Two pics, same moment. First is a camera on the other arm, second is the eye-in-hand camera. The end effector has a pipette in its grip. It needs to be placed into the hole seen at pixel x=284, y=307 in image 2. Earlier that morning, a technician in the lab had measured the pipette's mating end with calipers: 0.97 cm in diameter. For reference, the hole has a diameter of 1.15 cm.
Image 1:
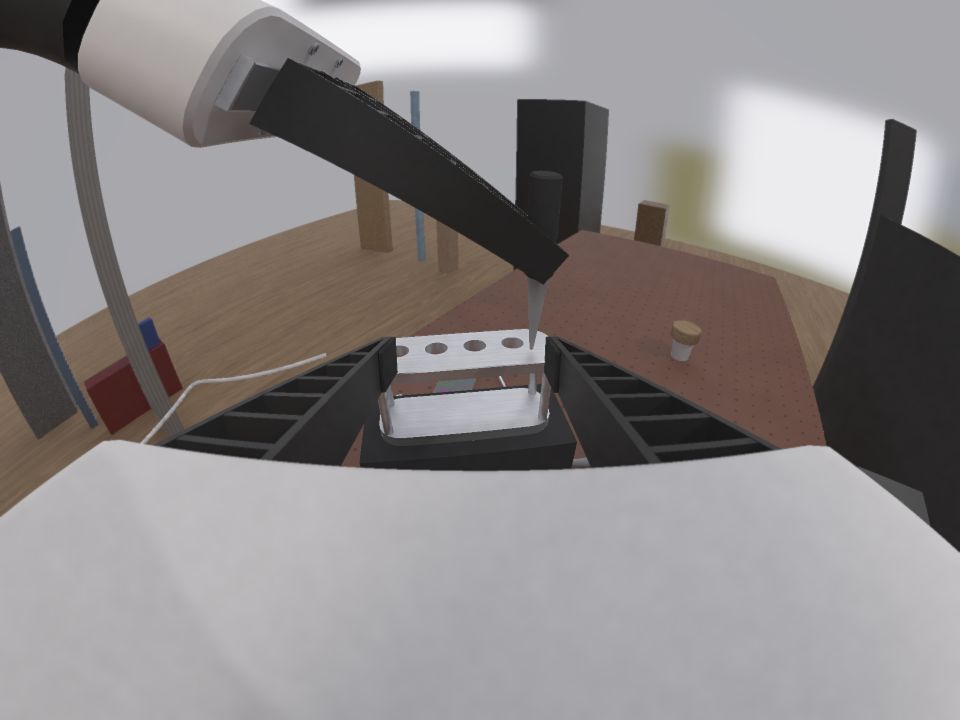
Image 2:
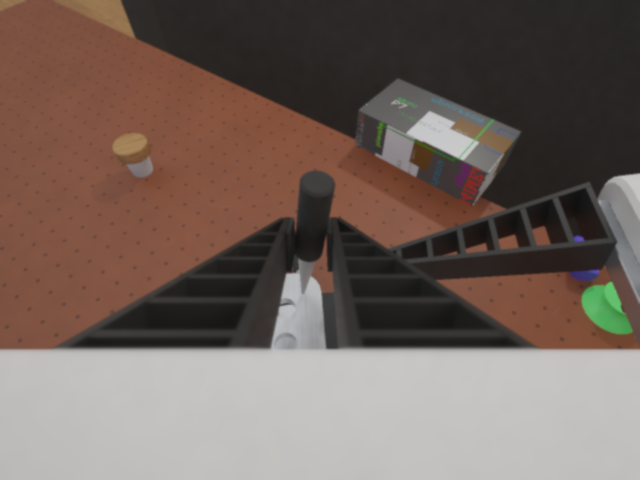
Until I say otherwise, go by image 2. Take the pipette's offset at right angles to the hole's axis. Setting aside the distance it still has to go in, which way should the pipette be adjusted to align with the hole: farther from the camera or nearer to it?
Nearer

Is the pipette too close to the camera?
No.
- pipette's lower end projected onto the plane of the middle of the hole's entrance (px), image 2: (303, 294)
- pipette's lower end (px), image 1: (531, 348)
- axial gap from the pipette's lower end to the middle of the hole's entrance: 1.9 mm

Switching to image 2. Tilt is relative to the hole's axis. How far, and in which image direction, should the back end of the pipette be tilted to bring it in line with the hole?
5.6° to the left

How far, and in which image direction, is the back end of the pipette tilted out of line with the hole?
5.6° to the right
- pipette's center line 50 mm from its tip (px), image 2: (310, 238)
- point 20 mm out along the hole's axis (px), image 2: (281, 290)
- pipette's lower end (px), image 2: (302, 292)
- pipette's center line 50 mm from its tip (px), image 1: (540, 254)
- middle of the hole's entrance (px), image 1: (512, 342)
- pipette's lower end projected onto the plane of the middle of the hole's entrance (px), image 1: (531, 351)
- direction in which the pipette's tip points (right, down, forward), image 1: [-0.01, 0.79, 0.62]

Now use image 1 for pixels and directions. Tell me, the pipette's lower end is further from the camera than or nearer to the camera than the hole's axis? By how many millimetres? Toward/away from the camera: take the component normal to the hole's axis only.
nearer, 7.8 mm
